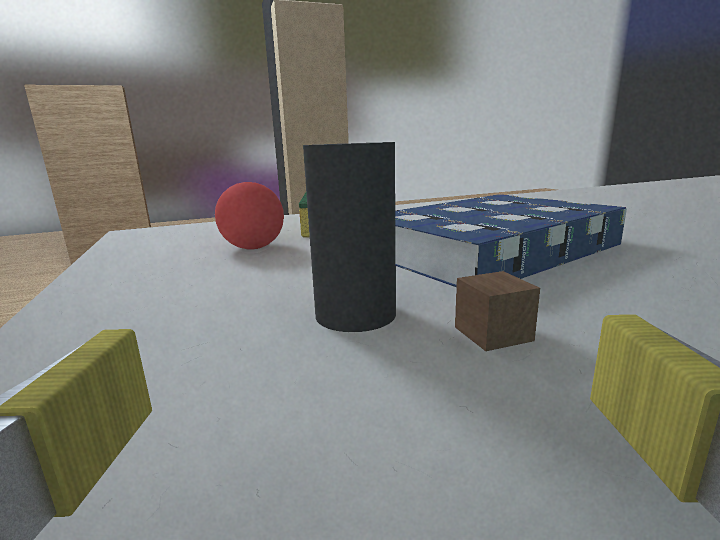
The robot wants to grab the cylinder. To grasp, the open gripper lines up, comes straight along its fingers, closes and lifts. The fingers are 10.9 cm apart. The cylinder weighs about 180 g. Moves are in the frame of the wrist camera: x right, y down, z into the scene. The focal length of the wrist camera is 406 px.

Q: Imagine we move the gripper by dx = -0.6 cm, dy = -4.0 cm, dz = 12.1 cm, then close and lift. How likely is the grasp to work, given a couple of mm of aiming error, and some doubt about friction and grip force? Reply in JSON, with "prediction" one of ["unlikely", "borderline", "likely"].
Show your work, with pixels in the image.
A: Open fingertips: (251, 241) and (453, 235)
Their height above the table: 5.2 cm
Way in: clear.
The fingers overlap it by 0.8 cm from their tips.
They meet a corner or a slope.
That's too steep for friction to hold.
Answer: {"prediction": "unlikely"}

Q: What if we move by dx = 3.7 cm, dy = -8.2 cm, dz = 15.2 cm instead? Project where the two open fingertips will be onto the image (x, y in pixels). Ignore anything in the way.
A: (335, 177) and (512, 171)

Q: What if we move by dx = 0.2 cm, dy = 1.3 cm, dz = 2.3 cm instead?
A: (193, 395) and (557, 385)
